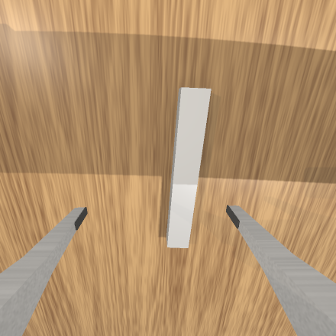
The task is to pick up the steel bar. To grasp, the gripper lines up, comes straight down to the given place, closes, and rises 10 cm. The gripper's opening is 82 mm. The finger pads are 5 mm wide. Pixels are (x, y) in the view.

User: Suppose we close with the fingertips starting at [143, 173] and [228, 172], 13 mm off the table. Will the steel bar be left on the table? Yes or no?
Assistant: No
